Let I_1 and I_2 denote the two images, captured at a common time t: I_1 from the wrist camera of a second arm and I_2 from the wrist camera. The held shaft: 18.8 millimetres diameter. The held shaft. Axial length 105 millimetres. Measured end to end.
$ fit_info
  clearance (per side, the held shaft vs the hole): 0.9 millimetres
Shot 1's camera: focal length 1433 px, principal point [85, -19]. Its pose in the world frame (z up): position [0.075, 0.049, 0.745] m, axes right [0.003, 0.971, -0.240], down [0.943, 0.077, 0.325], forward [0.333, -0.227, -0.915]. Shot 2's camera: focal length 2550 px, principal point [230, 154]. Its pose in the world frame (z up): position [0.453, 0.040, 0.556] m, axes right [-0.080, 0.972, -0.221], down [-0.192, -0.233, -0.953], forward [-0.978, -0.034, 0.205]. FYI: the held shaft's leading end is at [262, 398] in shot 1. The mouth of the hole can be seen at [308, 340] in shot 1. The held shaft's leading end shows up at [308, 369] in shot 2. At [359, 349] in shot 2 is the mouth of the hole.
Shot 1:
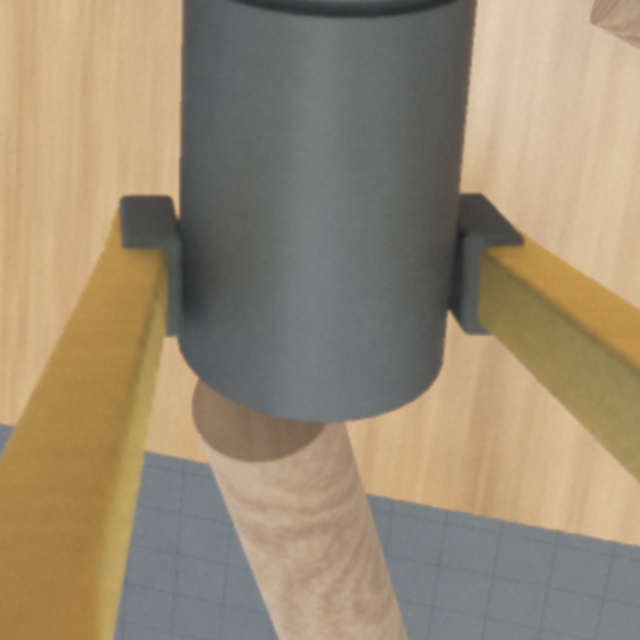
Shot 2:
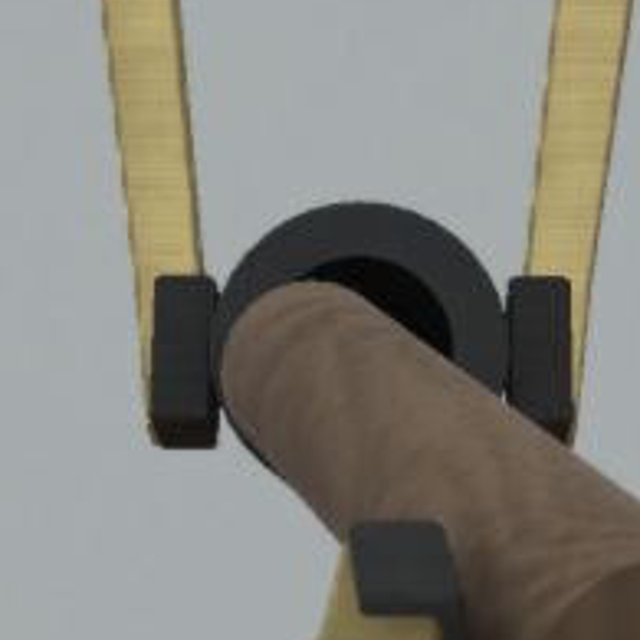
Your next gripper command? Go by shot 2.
Swing the held shaft's back end 15° to the left and 17° toward the top of the picture, pivoting on its tip. Move the held shaft 5.0 mm to the right and 3.2 mm toward the top of the picture. Then slide it straight in.

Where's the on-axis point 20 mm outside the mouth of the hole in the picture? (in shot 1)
[301, 471]

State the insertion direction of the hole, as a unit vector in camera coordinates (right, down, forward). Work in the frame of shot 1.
[-0.01, -0.93, -0.35]

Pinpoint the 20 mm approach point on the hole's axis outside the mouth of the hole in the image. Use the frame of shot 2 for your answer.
[354, 330]

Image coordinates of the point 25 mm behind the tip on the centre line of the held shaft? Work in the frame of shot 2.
[366, 423]

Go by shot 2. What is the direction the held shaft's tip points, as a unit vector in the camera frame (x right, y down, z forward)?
[-0.19, -0.12, 0.97]

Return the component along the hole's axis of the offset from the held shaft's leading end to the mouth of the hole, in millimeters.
11.1 mm

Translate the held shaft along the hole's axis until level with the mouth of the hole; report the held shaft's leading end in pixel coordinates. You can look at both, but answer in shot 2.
[313, 378]

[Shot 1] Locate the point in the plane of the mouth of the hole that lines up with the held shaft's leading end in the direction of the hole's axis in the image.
[265, 325]
